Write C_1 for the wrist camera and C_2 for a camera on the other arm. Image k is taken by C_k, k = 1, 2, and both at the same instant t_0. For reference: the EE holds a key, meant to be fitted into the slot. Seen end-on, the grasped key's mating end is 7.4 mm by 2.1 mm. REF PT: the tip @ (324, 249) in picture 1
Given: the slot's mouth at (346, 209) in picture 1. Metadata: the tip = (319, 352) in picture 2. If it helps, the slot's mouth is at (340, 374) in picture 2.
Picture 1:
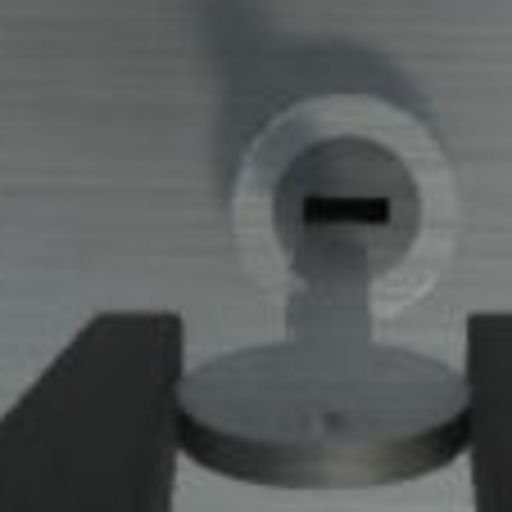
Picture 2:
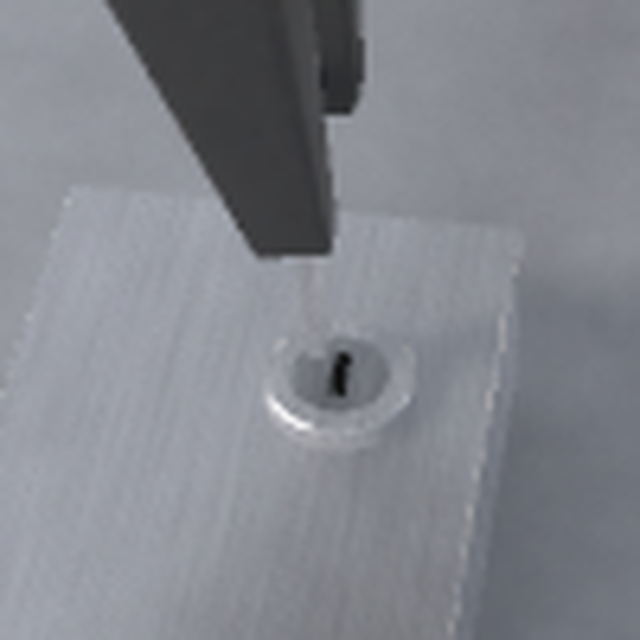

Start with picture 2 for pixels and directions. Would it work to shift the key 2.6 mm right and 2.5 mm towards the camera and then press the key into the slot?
Not yet. Tilt the key's tail end 2° towards the camera, pivoting on its tip. Roll it 2° clockwise, as seen from its tail end. Then make that move, and guide it straight in.
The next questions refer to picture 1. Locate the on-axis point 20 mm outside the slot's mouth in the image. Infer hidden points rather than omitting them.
(357, 271)
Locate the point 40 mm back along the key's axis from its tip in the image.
(323, 416)
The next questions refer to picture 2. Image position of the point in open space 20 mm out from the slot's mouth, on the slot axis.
(335, 272)
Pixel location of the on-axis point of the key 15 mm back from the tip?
(312, 273)
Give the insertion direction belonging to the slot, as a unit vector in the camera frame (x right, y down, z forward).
[0.04, 0.63, 0.78]
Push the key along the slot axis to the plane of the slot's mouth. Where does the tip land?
(320, 361)
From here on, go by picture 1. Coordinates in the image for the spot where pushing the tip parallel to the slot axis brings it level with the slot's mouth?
(324, 243)
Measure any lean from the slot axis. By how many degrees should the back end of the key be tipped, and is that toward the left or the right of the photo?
2°, toward the right.
